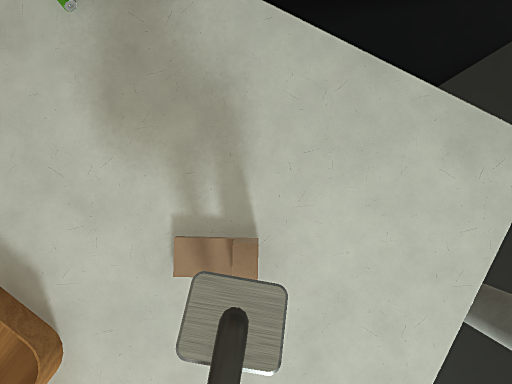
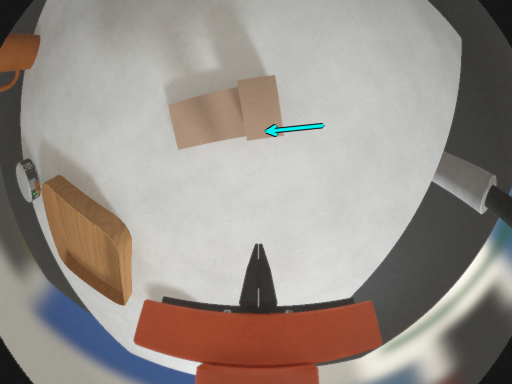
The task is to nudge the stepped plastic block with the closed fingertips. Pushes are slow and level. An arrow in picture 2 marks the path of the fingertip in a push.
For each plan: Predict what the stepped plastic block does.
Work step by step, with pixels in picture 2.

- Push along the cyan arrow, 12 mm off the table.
Center of mass: [236, 112]
Path: [322, 125] to [267, 131]
Looking along the push, its line passes 19 mm left of the center of mass.
Pushing on the left turns it clockwise.
Answer: It slides, and turns clockwise by about 15° (seen from above).
